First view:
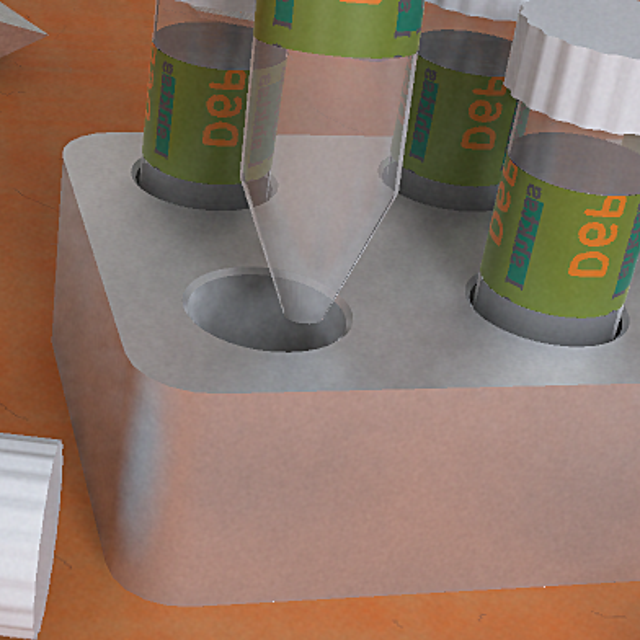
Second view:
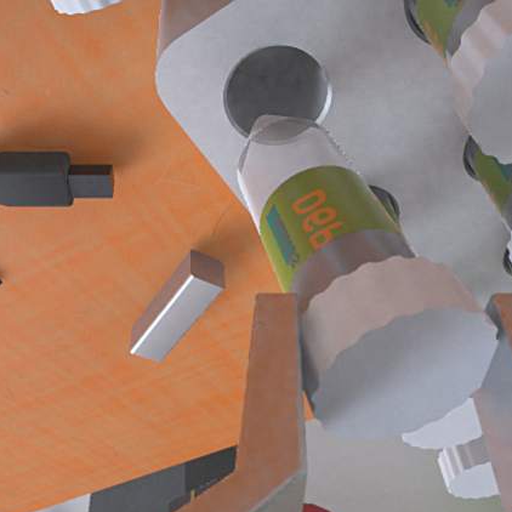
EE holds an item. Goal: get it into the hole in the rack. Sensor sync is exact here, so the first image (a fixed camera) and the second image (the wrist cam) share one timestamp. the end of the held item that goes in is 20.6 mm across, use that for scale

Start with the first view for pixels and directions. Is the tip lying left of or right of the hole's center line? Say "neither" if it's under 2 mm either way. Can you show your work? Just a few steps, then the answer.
Tip at [303, 316], hole at [267, 307]
Gap along the axis ≈ 1.6 mm
Pushed straight in, it lands at [301, 326]
Its miss has a component of 36.6 px right
Scale that way ≈ 7.36 px/mm
Offset = 36.6 / 7.36 = 5.0 mm
=> Right

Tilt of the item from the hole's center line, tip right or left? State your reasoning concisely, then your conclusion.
Tip at [303, 316]
30 mm back along its center line: [329, 94]
If it were straight, that would be at [337, 106]
The difference has a component of 9.9 px left
At about 8.0 px/mm, that's 9.9 / 8.0 = 1.2 mm
Its tail end leans asin(1.2 / 30) = 2° that way, so its tip points right
=> Right

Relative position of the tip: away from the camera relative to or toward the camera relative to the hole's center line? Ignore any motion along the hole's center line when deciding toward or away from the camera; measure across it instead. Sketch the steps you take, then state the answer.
The first view: tip at [303, 316], hole at [267, 307]
The second view: tip at [265, 125], hole at [277, 97]
Let g be the gap along the axis, d the offset away from the first view's camera, and s the offset to the right in the first view
s ≈ 5.0 mm
In the first view it looks -0.6 mm out along the axis: 0.88 g + 0.48 d - 0.01 s = -0.6
In the second view it looks -4.1 mm across the axis (right is positive): 1.0 d - 0.02 s = -4.1
Solving: g = 1.6 mm, d = -4.0 mm
=> Toward

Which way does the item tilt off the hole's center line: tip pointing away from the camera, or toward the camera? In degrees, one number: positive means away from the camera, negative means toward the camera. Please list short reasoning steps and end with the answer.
If it were straight, the item would be seen about 61° from end-on
It's seen about 71° from end-on
Its tail end leans 71 - 61 = 10° away from the camera, so its tip points toward the camera
=> -10
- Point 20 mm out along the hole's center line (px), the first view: [287, 173]
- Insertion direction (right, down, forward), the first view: [-0.10, 0.84, 0.53]
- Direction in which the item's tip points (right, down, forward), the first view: [-0.08, 0.92, 0.38]
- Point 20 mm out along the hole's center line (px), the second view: [289, 149]
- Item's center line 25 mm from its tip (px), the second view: [297, 184]
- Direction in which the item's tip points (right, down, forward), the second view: [-0.24, -0.66, 0.72]
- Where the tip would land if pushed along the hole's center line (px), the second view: [264, 122]

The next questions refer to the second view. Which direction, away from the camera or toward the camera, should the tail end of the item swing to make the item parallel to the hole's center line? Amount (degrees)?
2° away

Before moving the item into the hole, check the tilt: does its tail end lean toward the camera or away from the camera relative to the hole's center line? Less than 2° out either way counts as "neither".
Toward
